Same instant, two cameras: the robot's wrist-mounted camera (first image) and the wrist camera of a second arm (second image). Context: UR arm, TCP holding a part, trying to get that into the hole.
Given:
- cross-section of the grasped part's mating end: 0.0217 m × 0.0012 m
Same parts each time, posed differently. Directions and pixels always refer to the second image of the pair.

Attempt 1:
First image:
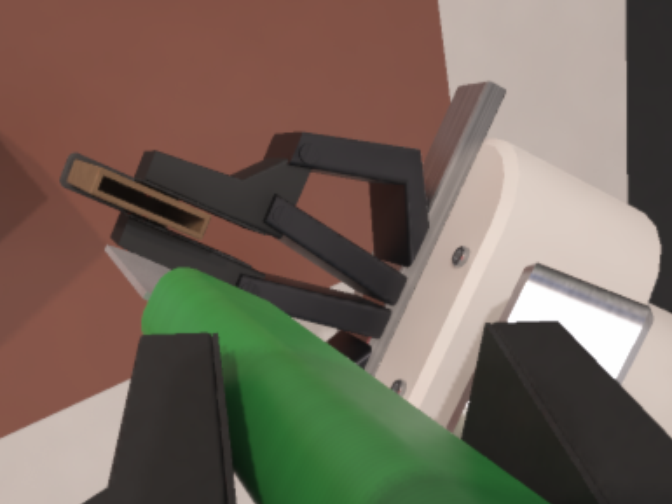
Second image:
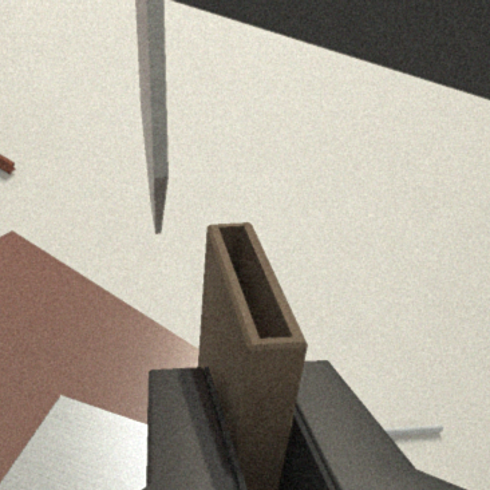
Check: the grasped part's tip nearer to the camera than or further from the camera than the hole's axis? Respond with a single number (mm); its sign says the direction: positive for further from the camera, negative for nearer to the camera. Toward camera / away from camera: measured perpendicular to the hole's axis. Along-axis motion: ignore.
-3.5
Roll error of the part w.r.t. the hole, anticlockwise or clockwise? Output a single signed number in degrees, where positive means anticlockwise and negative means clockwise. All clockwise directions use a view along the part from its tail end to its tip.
-1
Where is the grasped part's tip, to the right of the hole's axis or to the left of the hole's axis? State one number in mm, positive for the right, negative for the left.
-10.2
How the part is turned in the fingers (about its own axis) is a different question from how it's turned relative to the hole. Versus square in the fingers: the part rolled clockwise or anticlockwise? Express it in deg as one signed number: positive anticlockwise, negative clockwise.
-27
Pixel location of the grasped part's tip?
(155, 219)
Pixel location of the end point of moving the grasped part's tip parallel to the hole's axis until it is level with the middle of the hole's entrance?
(155, 287)

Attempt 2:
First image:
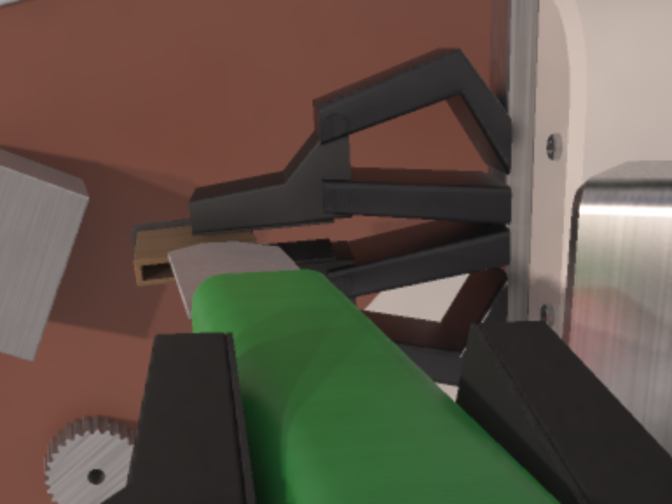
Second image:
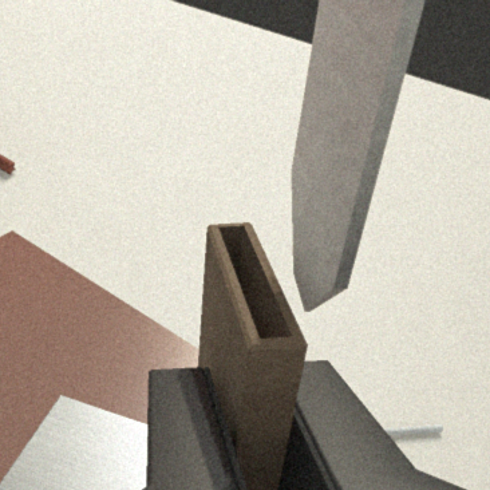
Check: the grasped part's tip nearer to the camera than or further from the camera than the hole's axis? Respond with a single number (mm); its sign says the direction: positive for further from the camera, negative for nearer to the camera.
-3.0
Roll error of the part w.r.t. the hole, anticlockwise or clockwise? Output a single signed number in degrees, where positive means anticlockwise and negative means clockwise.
-5
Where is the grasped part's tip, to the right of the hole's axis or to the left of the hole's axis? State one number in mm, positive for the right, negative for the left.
5.5
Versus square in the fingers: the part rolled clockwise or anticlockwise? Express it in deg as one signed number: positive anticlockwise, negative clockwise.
0
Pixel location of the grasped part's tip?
(301, 291)
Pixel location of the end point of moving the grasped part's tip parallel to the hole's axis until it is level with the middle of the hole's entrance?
(300, 294)

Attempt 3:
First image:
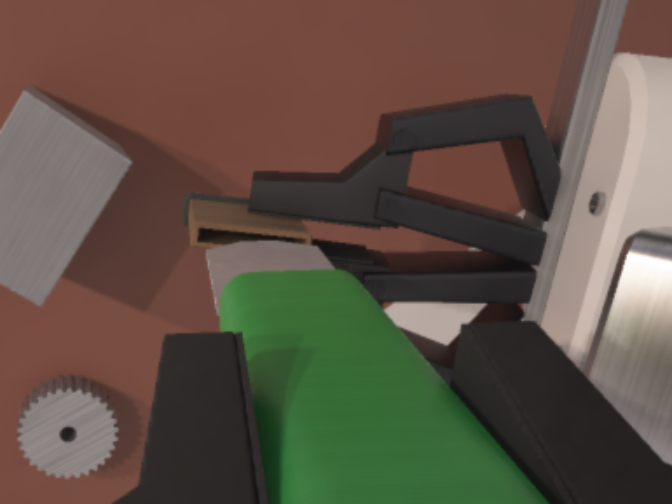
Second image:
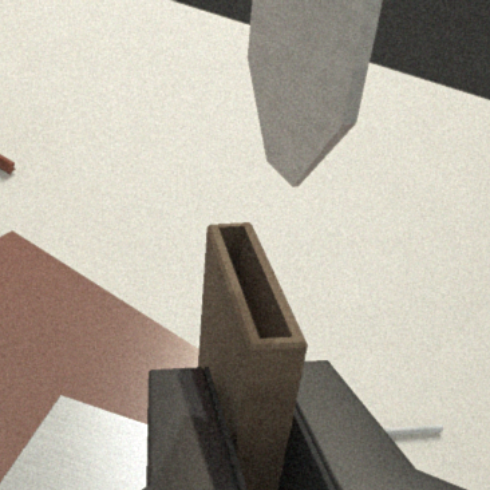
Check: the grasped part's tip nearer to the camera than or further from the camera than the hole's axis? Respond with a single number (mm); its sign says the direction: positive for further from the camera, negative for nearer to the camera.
0.6
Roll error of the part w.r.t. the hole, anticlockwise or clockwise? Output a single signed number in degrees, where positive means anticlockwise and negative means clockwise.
8
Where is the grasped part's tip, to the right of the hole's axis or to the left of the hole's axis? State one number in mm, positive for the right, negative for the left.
1.8
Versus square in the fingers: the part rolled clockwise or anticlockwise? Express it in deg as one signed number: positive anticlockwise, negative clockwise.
0
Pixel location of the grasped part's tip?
(281, 173)
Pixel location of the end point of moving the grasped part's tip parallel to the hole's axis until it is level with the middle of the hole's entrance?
(267, 273)

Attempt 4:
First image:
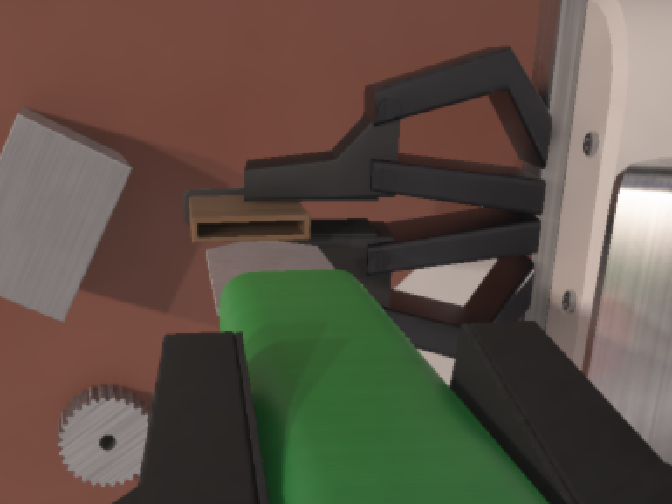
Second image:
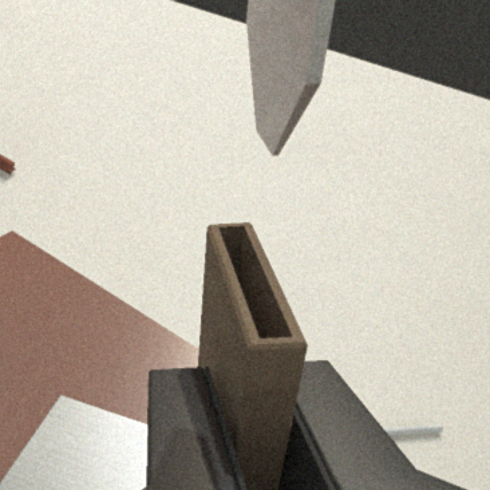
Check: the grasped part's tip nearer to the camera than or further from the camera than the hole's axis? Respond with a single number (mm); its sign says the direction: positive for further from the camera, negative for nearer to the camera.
0.0
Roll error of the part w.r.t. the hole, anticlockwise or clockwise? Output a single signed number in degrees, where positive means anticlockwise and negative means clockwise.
0
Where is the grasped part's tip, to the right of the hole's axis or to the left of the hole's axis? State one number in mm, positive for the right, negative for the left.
0.0
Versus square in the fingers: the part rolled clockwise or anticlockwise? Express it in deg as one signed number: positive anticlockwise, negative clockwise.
0
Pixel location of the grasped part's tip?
(266, 142)
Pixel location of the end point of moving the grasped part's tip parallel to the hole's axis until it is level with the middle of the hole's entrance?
(250, 274)

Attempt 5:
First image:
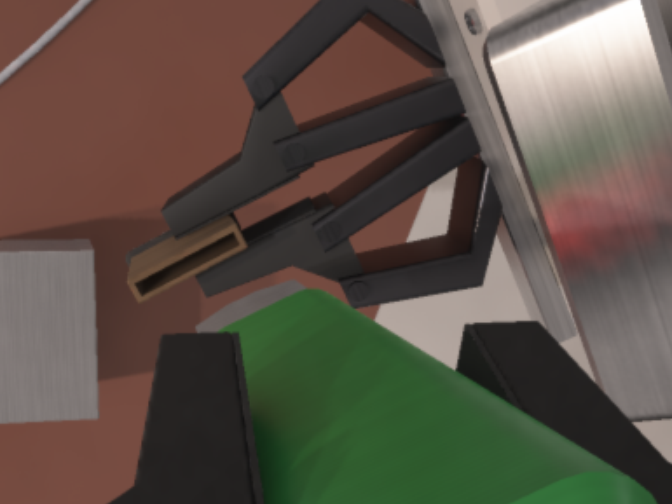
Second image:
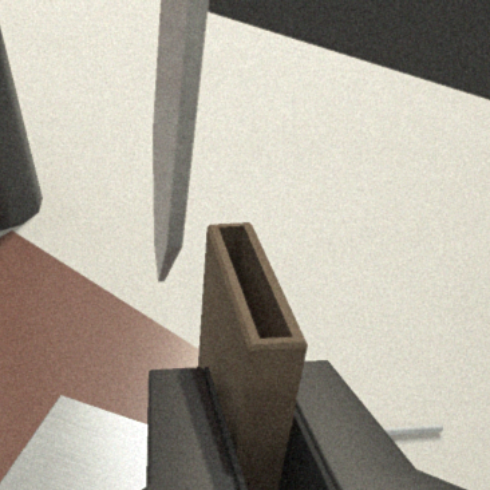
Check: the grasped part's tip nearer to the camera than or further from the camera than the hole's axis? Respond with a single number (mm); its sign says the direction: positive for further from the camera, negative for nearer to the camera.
-8.7
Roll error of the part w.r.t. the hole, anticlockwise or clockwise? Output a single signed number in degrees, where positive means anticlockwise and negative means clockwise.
-2
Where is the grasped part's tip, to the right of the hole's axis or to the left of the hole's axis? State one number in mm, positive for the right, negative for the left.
-9.4
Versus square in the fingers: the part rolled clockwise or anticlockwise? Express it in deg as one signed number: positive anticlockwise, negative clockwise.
24
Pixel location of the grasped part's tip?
(158, 262)
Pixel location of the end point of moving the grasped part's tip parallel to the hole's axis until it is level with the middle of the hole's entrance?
(158, 314)

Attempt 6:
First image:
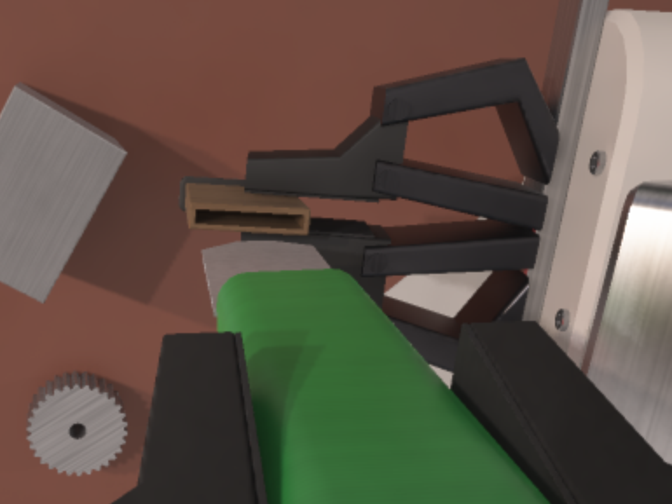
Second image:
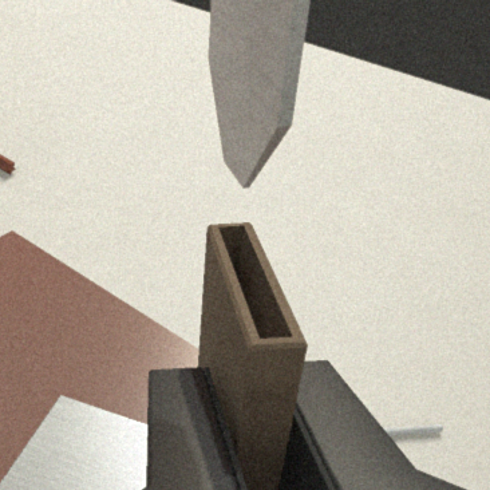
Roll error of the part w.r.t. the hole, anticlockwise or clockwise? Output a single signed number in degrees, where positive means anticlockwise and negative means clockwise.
5
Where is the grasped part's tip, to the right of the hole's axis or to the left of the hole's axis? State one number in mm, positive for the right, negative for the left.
-2.6
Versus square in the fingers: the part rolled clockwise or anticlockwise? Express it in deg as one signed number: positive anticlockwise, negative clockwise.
0
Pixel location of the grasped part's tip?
(235, 174)
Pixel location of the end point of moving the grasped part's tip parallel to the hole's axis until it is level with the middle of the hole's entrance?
(226, 275)
